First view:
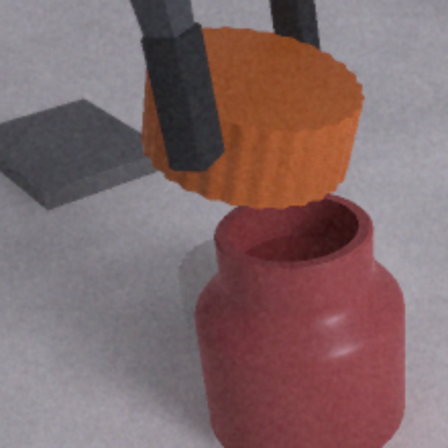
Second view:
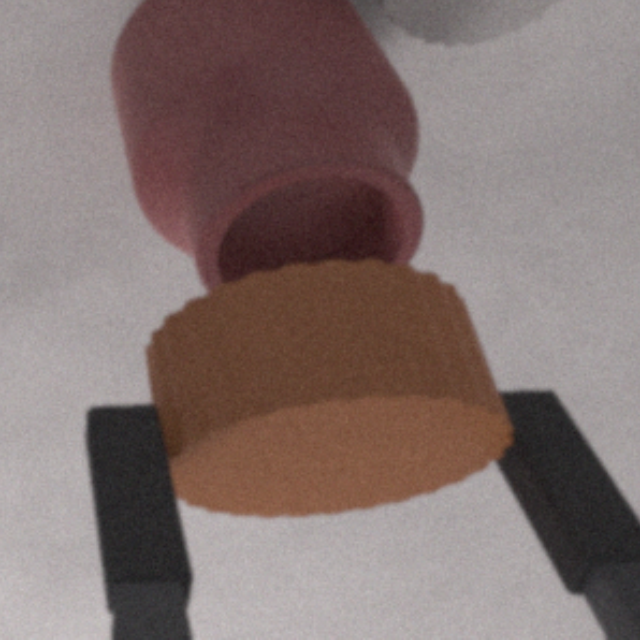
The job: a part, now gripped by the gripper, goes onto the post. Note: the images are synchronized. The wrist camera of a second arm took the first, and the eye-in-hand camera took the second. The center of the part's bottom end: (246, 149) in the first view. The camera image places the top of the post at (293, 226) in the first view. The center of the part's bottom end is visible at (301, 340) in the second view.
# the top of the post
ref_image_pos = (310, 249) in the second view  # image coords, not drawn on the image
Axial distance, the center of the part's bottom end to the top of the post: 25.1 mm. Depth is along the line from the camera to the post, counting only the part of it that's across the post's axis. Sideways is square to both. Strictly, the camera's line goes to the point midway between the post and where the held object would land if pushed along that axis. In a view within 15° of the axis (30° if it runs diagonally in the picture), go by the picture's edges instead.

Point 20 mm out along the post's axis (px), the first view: (287, 154)
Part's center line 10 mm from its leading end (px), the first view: (252, 110)
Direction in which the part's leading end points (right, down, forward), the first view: [-0.21, 0.77, 0.61]
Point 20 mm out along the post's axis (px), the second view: (347, 337)
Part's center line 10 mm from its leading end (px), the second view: (317, 404)
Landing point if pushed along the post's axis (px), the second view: (259, 225)
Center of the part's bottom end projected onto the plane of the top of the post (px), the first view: (256, 243)

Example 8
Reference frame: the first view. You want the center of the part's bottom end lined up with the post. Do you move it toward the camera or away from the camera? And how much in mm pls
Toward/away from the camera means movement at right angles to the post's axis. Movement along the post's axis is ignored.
Away, 6.5 mm

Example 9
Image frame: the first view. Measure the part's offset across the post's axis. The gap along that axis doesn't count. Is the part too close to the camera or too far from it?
Too close

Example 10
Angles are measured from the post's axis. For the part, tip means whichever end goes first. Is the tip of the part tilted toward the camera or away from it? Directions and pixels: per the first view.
away

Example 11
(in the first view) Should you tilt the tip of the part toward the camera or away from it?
toward

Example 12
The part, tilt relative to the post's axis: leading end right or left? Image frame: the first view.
Left

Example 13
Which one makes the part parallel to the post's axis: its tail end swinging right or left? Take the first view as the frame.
Left

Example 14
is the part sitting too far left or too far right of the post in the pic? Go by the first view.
too far left

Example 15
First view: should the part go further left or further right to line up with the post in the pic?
further right

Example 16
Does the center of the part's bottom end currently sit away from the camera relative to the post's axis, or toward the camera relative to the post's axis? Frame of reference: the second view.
Toward
